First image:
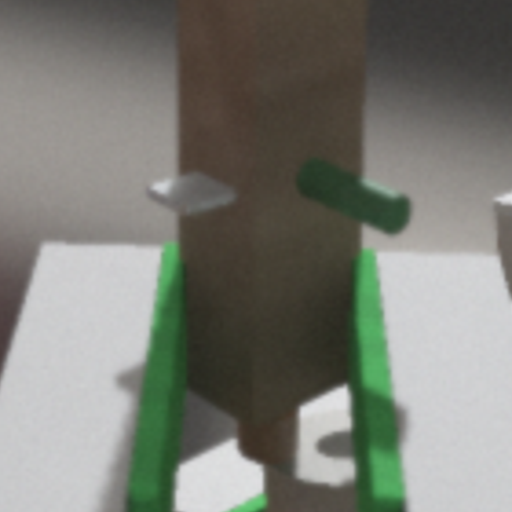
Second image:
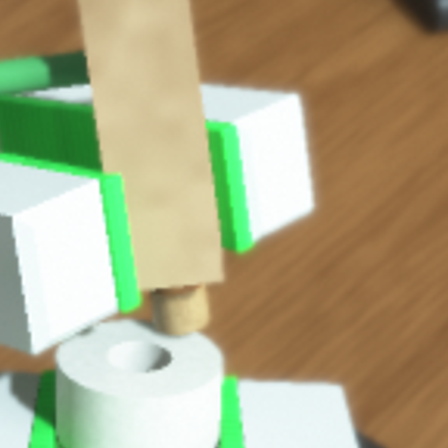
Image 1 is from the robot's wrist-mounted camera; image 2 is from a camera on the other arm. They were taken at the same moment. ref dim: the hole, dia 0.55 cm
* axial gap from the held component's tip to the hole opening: 0.6 mm

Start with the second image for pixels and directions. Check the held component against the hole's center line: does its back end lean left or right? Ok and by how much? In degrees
left, 10°

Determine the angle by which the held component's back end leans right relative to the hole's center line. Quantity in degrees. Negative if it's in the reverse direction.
-10
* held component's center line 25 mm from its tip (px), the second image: [142, 46]

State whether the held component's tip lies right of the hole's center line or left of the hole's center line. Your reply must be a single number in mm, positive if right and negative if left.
3.6

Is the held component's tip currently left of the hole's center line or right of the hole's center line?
right
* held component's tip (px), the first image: [267, 447]

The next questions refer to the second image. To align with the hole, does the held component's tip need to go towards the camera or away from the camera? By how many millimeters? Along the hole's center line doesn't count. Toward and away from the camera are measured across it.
towards, 5.5 mm

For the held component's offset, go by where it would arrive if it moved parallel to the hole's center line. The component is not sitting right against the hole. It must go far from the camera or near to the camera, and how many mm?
Near to the camera, by 5.5 mm.
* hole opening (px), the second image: [139, 356]
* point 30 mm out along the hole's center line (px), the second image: [149, 8]
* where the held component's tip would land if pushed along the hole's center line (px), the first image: [268, 454]
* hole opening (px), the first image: [350, 444]
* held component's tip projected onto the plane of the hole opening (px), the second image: [181, 329]
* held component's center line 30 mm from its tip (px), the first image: [271, 80]
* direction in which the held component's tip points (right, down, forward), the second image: [0.14, 0.97, 0.17]
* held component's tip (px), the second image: [181, 323]

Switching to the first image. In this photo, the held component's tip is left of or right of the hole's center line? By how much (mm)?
left, 6.4 mm

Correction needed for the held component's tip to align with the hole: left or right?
right

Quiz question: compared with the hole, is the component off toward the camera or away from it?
Toward it

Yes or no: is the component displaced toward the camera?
Yes

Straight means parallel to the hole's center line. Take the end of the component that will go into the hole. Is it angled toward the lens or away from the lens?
Away from the lens

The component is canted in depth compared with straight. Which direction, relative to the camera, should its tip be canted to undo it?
Toward the camera
